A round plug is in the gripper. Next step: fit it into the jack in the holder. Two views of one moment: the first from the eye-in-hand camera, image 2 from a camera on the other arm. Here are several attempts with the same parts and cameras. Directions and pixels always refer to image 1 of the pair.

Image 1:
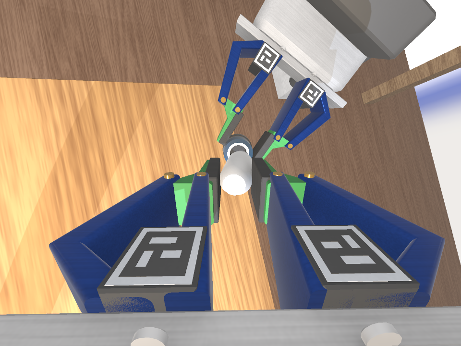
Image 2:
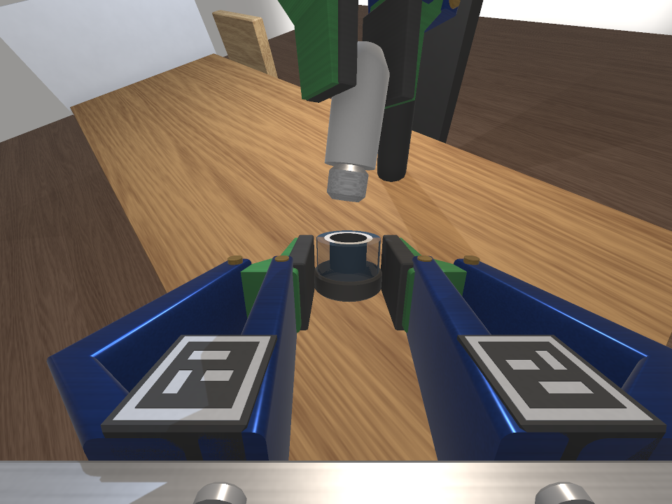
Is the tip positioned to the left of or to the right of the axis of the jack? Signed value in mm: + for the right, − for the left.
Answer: 1.3
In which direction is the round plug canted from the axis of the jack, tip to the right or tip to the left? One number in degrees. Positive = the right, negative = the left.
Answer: 8
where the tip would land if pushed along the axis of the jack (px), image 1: (239, 154)
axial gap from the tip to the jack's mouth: 16.4 mm

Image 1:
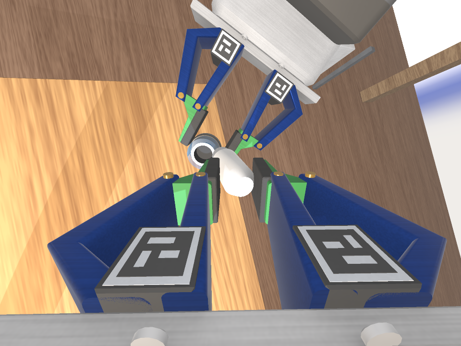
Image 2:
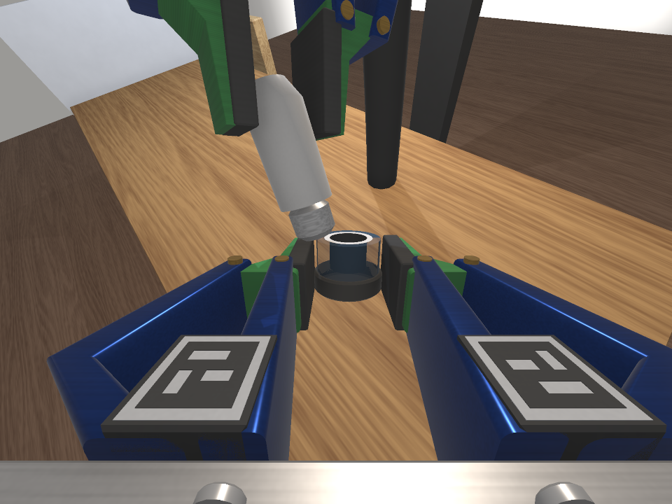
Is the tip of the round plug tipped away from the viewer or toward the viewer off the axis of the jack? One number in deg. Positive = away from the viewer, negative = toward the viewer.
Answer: 0
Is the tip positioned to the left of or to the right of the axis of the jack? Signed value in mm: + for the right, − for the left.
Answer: 14.7
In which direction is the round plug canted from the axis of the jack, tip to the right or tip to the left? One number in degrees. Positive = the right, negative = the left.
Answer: -17
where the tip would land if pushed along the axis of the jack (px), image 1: (220, 154)
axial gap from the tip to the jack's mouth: 3.3 mm

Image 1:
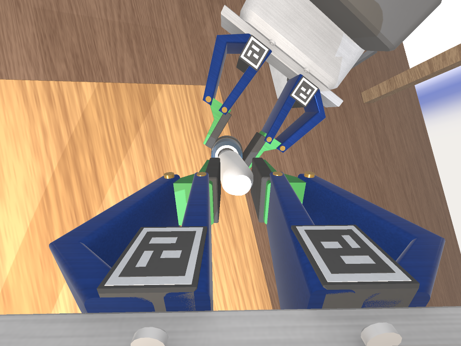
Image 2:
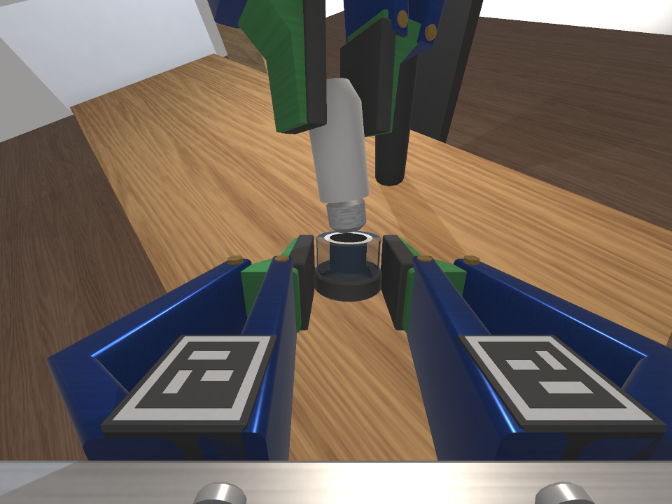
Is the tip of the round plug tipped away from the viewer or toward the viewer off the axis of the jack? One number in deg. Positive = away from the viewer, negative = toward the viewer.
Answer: -1
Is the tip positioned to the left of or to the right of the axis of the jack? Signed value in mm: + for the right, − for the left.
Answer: 0.0
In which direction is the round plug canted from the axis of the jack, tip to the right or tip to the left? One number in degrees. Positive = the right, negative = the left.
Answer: -8
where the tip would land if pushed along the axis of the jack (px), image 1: (226, 156)
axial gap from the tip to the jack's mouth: 3.9 mm

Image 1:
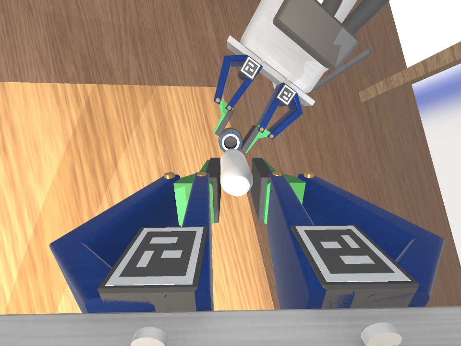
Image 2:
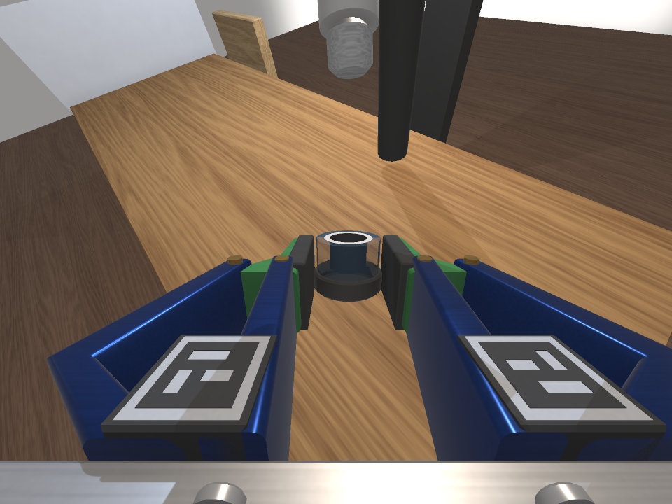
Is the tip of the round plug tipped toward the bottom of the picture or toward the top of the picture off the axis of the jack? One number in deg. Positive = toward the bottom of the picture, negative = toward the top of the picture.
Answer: -3
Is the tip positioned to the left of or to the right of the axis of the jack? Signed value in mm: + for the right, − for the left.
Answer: 0.0
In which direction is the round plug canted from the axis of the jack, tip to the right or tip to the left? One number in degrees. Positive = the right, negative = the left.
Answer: -2
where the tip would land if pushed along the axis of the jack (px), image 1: (230, 142)
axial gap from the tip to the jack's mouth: 62.8 mm

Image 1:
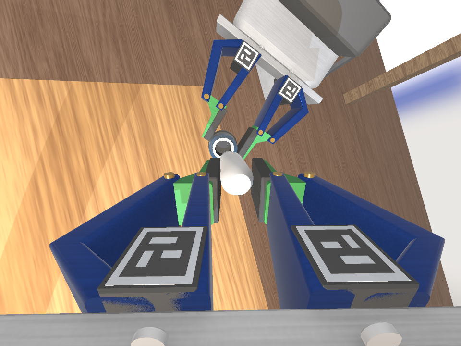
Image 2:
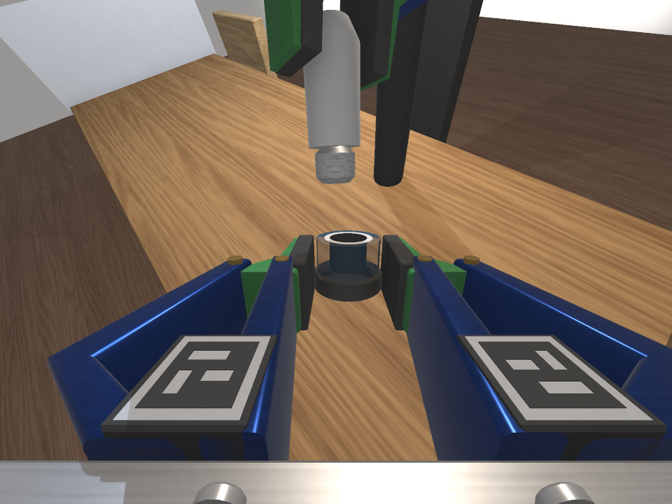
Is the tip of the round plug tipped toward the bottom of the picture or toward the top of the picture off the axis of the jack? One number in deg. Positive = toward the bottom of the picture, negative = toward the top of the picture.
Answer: 0
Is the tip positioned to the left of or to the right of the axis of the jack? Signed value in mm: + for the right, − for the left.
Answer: 3.8
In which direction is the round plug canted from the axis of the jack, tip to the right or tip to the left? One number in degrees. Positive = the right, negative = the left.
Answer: -3
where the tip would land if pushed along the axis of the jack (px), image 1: (227, 153)
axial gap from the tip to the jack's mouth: 23.6 mm
